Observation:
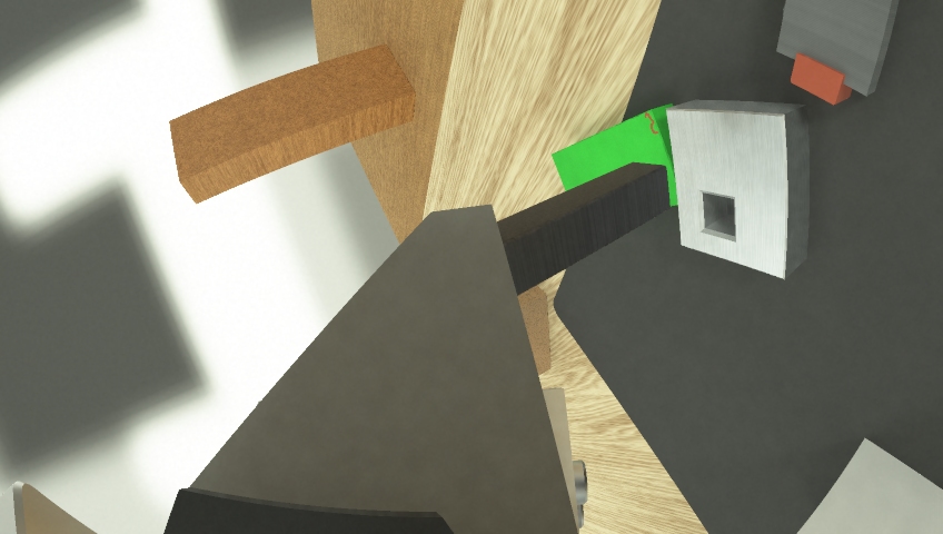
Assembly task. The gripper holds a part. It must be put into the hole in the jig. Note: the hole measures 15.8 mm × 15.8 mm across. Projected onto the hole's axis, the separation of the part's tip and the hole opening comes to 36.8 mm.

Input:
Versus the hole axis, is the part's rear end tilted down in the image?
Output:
Yes

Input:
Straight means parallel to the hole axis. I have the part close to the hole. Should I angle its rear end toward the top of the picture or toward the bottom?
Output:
Top
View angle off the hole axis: 41°
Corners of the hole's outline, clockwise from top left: [700, 193], [731, 200], [732, 237], [702, 229]

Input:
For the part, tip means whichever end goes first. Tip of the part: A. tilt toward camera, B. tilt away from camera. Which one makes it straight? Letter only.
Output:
A
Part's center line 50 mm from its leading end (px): [539, 241]
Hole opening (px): [716, 215]

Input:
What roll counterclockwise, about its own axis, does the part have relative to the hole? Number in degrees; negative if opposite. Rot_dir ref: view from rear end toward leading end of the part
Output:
0
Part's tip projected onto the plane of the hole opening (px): [711, 157]

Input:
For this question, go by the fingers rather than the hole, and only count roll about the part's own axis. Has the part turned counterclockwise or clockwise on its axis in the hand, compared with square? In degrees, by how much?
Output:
Counterclockwise, 14°
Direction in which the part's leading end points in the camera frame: [0.83, -0.39, 0.40]
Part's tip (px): [650, 185]

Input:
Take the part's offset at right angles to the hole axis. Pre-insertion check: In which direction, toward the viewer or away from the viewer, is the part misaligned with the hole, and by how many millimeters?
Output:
Toward the viewer, 12 mm

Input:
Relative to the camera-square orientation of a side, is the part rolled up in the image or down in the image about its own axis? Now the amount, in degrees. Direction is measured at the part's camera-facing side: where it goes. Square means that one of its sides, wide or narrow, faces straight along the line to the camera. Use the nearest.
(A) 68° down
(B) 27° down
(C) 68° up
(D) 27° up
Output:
B
